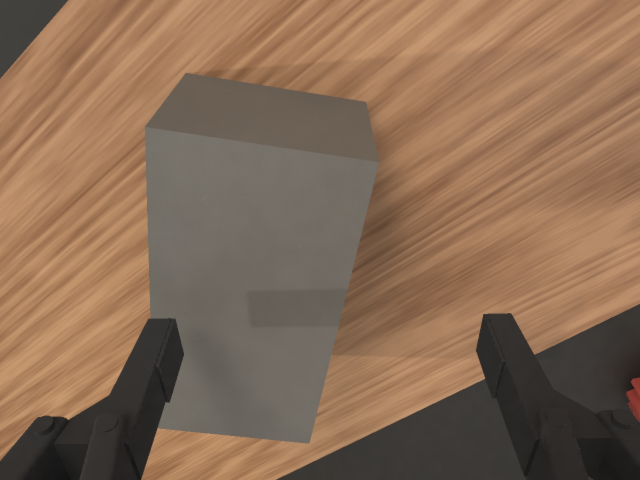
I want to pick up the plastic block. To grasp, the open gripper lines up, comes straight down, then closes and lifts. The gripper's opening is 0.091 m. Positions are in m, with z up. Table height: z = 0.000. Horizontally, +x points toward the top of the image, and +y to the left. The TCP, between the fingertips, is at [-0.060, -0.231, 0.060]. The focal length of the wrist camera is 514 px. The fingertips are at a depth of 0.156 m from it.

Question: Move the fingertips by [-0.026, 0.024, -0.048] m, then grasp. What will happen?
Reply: It's held firmly, and lifts cleanly.

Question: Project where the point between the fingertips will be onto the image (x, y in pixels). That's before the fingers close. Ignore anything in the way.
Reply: [269, 298]
